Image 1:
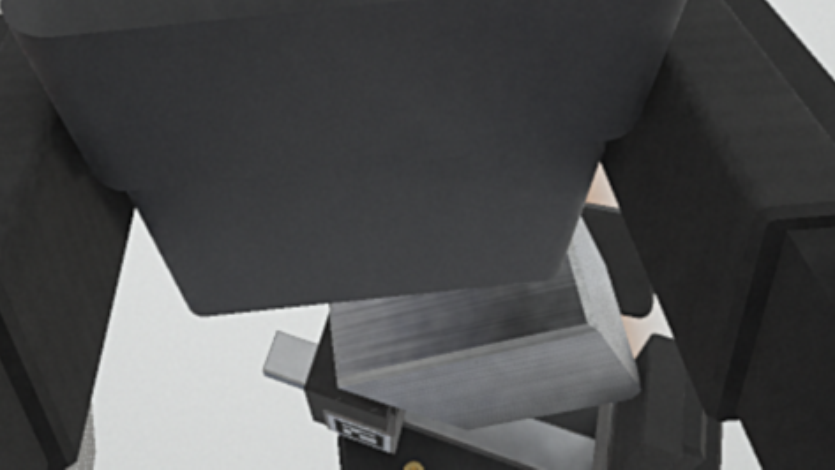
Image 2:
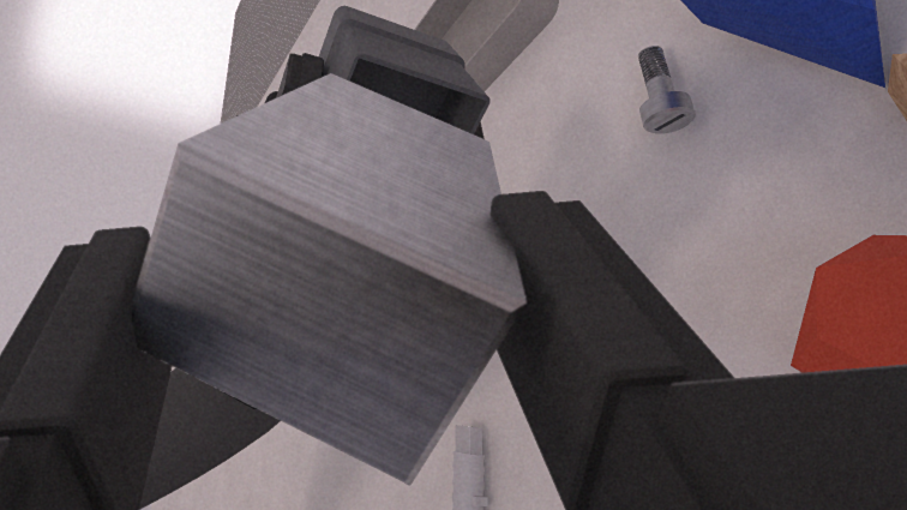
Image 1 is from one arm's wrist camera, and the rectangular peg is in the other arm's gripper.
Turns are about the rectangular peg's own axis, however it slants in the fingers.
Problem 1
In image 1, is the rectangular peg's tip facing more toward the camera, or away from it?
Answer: toward
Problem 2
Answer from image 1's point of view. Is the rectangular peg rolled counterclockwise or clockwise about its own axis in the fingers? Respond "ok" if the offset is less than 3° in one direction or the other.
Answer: counterclockwise
